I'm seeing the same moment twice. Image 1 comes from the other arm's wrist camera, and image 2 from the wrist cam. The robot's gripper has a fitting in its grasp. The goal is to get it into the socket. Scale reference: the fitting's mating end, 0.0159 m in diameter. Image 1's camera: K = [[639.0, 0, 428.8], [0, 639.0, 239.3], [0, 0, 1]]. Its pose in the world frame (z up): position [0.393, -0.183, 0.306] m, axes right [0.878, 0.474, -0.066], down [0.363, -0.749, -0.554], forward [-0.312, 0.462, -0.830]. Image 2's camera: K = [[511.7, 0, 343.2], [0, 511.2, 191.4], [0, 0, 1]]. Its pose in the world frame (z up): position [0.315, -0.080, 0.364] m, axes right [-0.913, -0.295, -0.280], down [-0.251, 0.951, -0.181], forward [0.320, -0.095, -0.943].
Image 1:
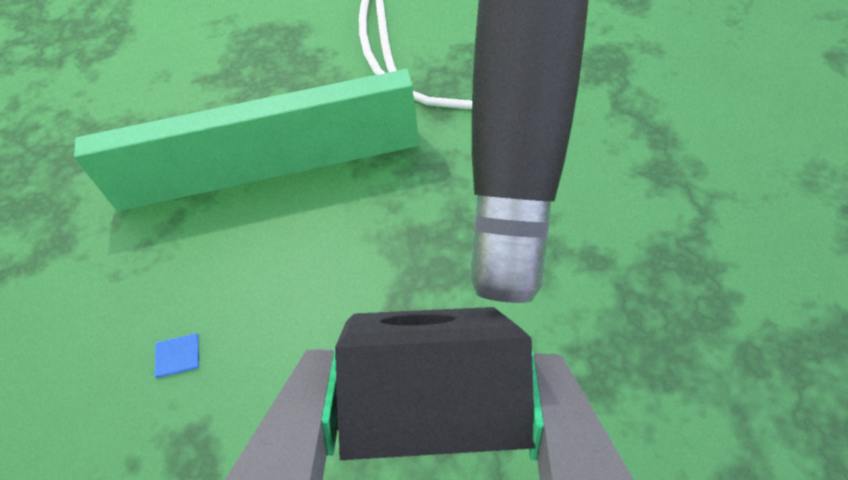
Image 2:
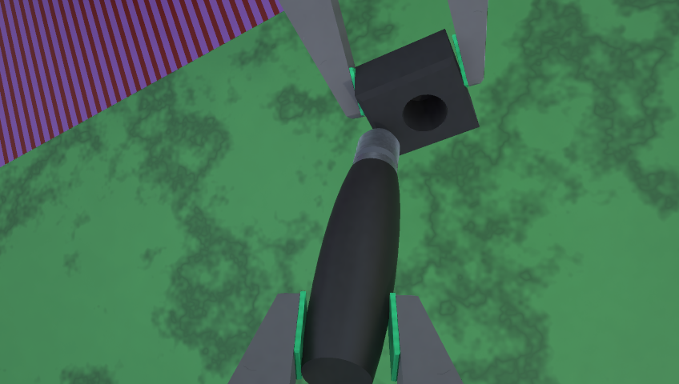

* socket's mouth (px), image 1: (418, 319)
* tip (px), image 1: (504, 296)
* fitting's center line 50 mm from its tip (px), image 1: (526, 63)
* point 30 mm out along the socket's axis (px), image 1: (412, 178)
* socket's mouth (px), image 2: (424, 113)
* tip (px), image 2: (379, 141)
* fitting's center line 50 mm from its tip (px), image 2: (362, 236)
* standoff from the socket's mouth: 3.6 mm
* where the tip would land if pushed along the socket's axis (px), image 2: (379, 136)
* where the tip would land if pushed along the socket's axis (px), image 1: (505, 313)
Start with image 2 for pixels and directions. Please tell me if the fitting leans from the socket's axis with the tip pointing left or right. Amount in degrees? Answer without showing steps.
right, 8°
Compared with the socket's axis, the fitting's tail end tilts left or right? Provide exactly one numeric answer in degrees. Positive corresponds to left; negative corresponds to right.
8
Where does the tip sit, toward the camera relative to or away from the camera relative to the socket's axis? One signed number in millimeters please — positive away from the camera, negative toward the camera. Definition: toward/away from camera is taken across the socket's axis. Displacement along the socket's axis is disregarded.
7.4
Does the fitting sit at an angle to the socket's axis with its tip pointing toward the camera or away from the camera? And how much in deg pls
away, 3°
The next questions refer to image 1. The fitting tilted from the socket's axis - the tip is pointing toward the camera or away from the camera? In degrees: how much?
away, 4°
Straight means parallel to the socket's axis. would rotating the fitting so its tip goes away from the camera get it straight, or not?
no
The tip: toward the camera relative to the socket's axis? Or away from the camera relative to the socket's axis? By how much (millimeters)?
away, 4.2 mm
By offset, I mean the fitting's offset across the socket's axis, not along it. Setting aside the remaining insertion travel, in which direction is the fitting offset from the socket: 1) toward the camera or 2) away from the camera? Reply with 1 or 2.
2
